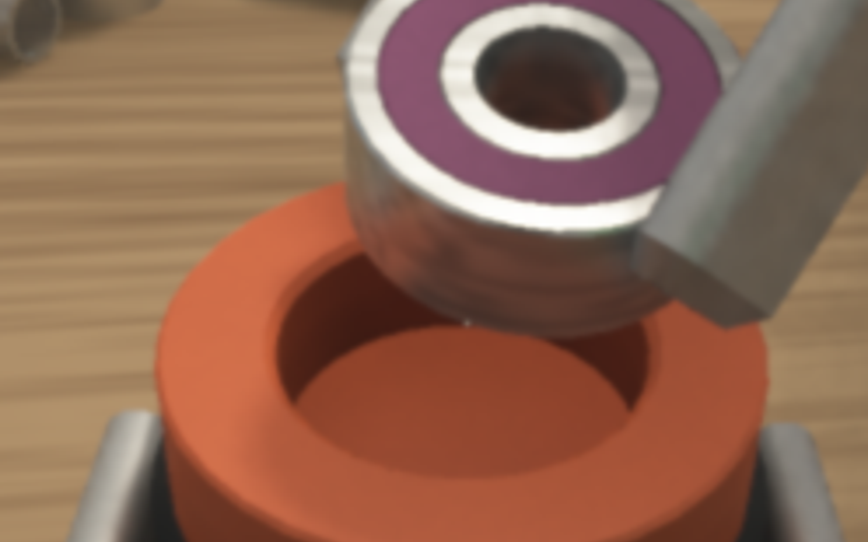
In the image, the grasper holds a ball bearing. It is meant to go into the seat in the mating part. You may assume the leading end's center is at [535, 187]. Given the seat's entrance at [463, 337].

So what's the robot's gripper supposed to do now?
Tilt the ball bearing's tail end 3° to the left and 11° away from the viewer, pivoting on its leading end. Shift the ball bearing 4.2 mm to the left and 4.0 mm toward the viewer. Then push it straight in.
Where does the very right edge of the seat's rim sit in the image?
[650, 344]
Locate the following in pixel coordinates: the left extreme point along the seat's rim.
[276, 330]
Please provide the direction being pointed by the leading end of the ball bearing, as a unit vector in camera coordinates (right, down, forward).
[-0.08, 0.59, 0.81]
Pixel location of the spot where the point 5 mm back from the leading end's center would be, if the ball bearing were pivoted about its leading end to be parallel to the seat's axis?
[539, 118]
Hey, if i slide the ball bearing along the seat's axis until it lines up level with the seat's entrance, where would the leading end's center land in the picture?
[529, 300]
